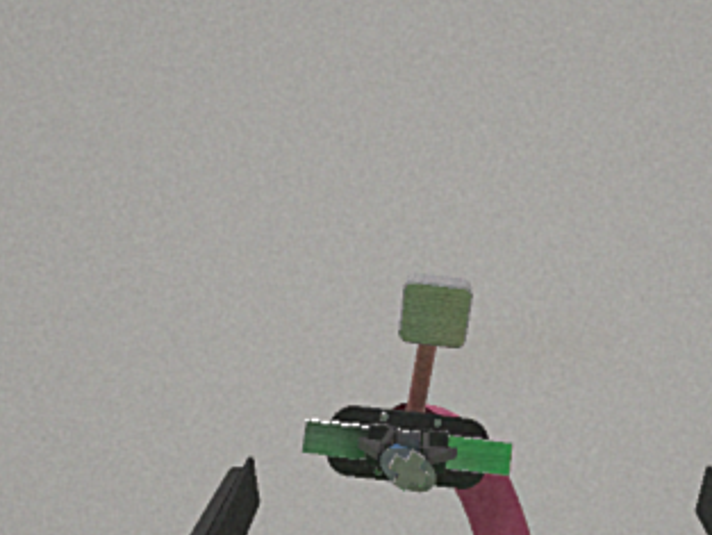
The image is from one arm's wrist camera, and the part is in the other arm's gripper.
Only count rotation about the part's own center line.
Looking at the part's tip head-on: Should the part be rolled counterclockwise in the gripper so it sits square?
yes
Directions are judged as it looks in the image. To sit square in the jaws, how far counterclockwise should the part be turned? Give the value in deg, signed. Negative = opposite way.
+25
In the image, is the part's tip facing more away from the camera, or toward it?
toward
